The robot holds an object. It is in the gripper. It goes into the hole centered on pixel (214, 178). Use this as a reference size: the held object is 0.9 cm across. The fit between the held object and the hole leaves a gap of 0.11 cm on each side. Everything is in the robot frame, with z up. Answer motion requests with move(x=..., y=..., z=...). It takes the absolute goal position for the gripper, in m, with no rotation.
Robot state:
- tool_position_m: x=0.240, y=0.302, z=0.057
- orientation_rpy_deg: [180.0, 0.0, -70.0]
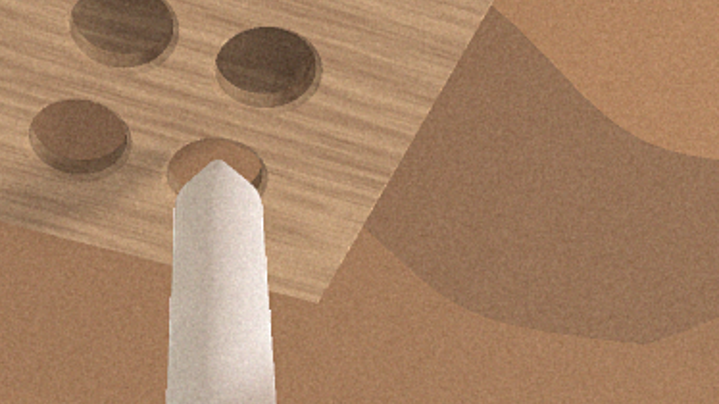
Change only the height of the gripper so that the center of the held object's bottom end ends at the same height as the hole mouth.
move(x=0.240, y=0.302, z=0.050)
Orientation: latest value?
[180.0, 0.0, -70.0]
